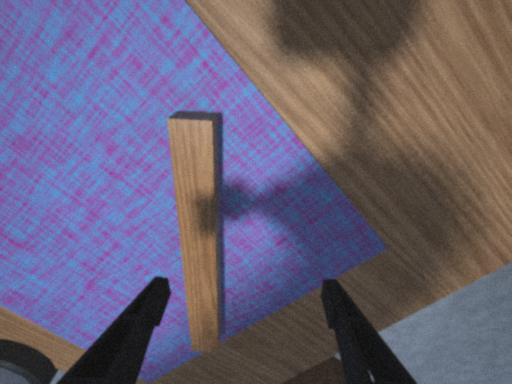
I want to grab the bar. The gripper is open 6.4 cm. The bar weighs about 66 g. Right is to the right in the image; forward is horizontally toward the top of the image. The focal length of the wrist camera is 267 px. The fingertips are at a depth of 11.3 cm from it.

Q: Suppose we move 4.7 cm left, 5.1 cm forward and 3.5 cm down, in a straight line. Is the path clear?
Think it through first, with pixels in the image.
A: Path of the gripper's tip: (245, 286) to (142, 142)
Height above the table: 8.9 cm to 5.4 cm
Nothing is in the way.
Answer: Yes

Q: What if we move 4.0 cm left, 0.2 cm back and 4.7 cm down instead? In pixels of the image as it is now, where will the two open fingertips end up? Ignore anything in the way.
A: (125, 224) and (234, 225)

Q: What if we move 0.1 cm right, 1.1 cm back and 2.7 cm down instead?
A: (189, 260) and (310, 262)
